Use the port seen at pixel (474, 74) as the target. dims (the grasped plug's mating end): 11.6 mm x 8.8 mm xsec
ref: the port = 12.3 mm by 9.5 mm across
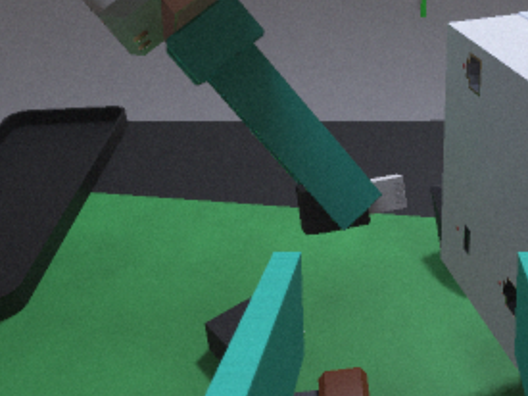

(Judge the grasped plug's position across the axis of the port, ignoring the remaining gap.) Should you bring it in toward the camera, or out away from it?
In toward the camera
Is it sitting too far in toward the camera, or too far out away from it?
Too far out away from it
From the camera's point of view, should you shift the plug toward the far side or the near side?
The near side
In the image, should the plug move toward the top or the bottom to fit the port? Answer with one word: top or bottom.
top
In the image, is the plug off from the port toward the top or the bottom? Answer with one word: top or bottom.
bottom
